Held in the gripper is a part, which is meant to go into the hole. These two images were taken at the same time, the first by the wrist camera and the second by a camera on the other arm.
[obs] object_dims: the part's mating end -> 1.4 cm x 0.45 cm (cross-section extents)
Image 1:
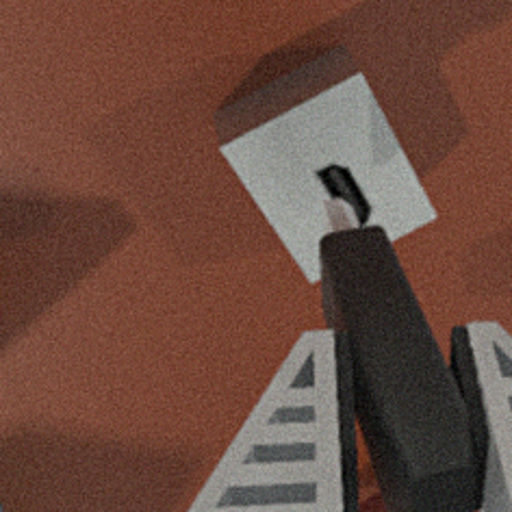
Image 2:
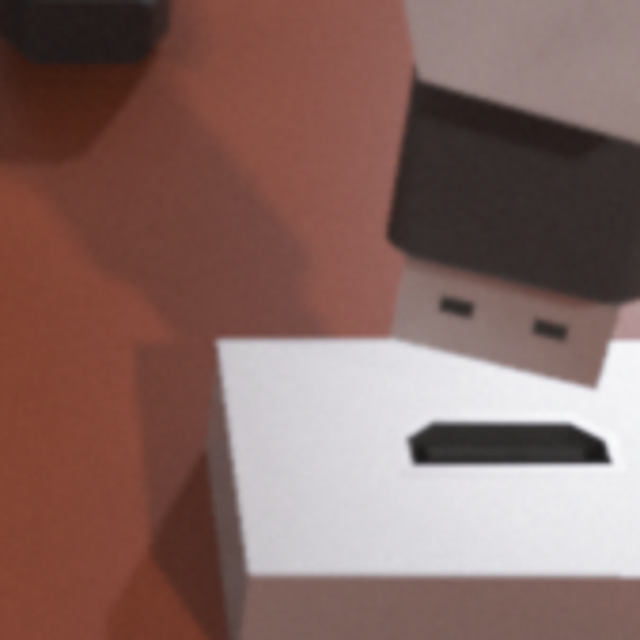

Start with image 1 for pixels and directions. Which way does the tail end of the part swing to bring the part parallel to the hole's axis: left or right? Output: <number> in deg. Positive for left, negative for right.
0
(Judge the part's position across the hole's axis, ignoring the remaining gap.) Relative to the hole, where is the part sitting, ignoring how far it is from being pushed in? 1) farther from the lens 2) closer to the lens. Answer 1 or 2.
2
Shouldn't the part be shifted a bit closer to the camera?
No
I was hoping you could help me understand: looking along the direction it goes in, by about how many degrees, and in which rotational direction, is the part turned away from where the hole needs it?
22° clockwise
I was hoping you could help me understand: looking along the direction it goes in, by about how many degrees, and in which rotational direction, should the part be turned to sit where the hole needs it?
22° counterclockwise
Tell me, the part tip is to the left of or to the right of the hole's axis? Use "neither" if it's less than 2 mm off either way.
Left
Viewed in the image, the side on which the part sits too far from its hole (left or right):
Left
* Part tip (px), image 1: (338, 234)
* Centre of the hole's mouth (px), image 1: (347, 195)
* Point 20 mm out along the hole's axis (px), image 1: (379, 272)
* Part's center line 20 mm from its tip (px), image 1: (373, 324)
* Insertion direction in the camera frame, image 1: [-0.22, -0.48, 0.85]
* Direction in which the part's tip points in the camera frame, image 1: [-0.22, -0.48, 0.85]
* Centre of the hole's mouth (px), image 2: (507, 443)
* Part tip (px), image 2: (499, 348)
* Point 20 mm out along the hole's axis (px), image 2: (560, 219)
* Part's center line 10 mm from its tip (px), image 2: (526, 229)
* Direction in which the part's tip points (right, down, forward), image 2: [-0.01, 0.72, 0.69]
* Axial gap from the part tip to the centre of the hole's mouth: 12 mm
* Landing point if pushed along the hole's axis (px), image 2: (471, 474)
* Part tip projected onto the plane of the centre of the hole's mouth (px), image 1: (322, 191)
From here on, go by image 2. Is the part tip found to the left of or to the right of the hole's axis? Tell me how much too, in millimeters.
Left, 2 mm
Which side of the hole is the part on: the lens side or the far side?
the lens side
